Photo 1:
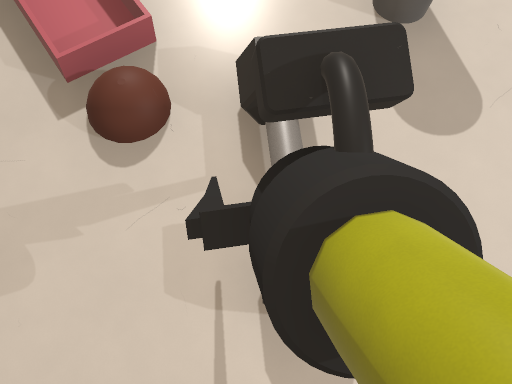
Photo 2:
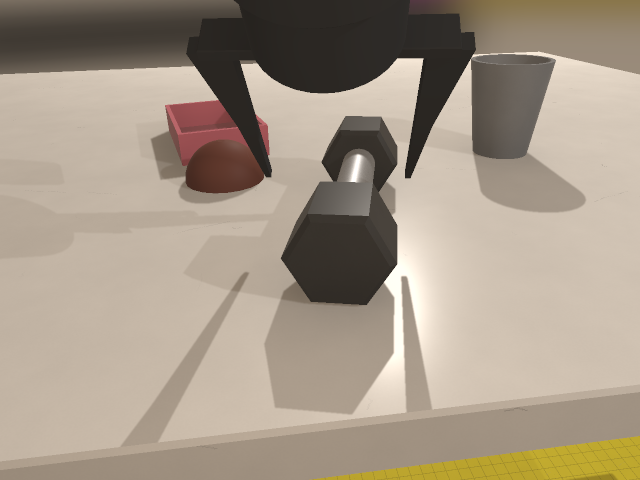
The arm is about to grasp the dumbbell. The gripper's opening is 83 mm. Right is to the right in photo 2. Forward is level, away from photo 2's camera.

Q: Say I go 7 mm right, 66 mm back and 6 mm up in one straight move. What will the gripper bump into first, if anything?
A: Nothing
